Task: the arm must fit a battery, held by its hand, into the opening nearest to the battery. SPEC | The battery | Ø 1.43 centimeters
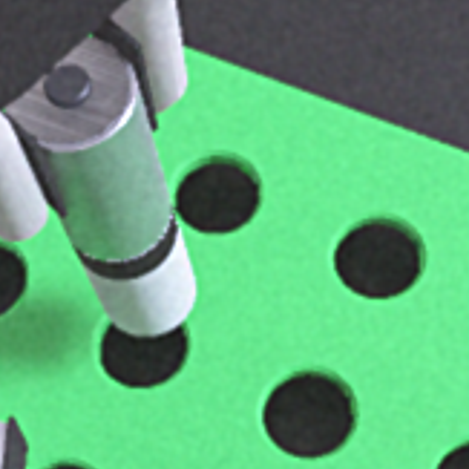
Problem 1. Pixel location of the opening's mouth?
(140, 344)

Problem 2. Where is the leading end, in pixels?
(148, 292)

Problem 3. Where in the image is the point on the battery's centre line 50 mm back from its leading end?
(69, 90)

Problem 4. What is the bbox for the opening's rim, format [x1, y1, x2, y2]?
[95, 301, 186, 387]

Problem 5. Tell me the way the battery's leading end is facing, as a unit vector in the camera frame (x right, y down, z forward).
[0.06, 0.29, 0.96]

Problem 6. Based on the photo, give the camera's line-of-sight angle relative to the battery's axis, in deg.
27 deg

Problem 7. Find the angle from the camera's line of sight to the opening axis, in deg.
22 deg

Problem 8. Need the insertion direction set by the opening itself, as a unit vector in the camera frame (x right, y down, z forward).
[0.02, 0.25, 0.97]

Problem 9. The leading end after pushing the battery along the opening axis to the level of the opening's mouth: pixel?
(159, 327)

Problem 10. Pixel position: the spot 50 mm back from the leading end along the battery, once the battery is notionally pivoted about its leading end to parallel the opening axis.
(88, 104)

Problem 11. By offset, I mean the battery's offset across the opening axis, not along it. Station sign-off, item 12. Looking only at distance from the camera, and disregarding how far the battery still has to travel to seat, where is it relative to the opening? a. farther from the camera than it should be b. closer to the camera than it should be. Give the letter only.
a

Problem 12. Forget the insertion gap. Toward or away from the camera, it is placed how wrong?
Too far away from the camera

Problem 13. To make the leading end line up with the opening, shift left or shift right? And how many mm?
Left, 3.8 mm

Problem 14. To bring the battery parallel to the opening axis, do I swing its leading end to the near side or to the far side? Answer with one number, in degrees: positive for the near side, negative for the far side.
-3

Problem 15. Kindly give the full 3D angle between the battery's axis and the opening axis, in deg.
3 deg
